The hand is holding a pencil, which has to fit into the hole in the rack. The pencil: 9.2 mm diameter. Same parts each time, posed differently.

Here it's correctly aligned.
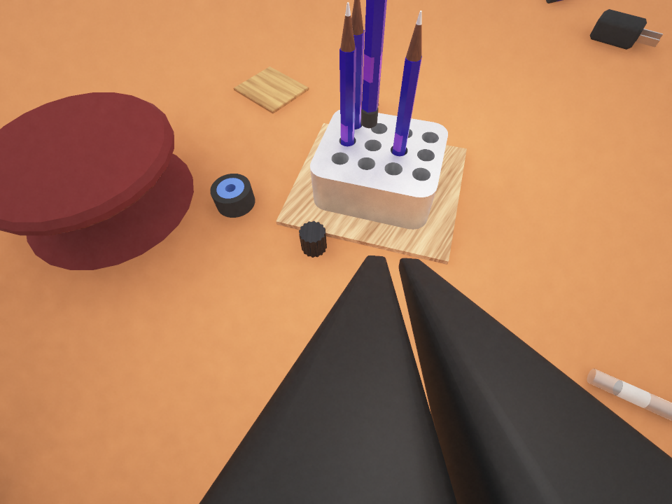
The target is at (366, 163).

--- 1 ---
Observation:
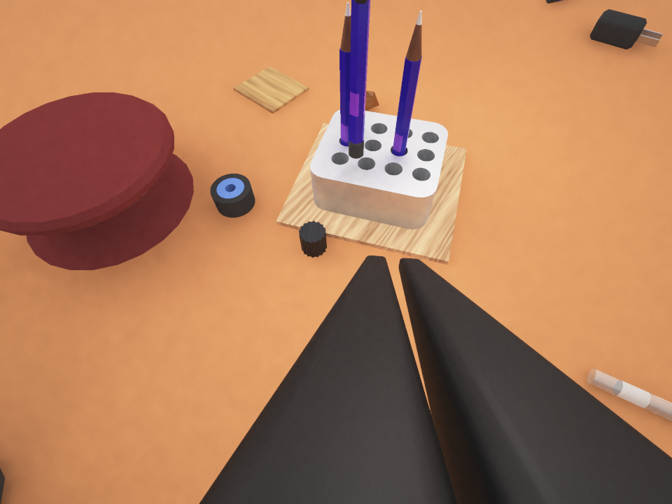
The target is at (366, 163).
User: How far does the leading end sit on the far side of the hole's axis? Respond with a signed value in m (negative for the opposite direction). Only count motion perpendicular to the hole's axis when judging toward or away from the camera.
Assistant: 0.0002
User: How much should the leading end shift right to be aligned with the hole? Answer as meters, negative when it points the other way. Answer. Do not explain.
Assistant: 0.0067
